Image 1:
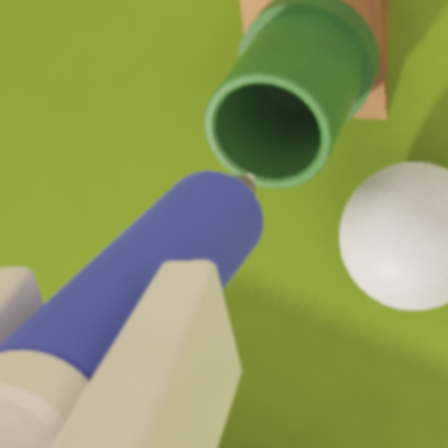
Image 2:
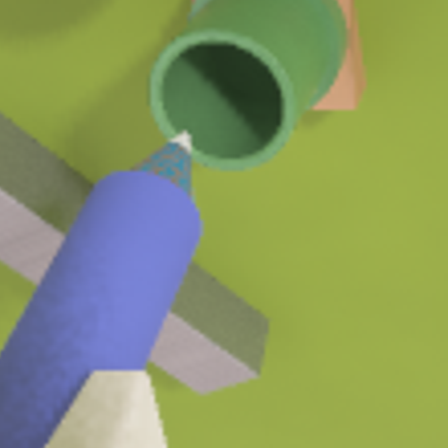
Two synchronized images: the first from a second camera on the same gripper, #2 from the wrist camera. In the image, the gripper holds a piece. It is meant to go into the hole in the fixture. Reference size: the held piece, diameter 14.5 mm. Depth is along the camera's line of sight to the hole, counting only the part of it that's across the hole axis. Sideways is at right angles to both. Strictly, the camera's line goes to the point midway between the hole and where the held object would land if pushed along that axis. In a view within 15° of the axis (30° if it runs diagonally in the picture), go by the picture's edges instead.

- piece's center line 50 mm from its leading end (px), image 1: (144,294)
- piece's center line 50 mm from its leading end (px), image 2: (71,367)
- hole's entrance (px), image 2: (221,103)
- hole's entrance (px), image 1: (267,133)
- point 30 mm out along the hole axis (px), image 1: (218,216)

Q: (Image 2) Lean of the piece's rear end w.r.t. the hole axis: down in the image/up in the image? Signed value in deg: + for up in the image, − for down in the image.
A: -10

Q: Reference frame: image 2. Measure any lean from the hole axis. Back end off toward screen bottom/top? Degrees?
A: Toward screen bottom, 10°
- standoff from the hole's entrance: 16 mm
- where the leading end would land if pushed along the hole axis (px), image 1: (274,136)
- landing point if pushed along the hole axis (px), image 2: (213,99)
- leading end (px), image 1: (250,178)
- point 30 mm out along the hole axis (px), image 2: (166,178)
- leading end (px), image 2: (184,137)
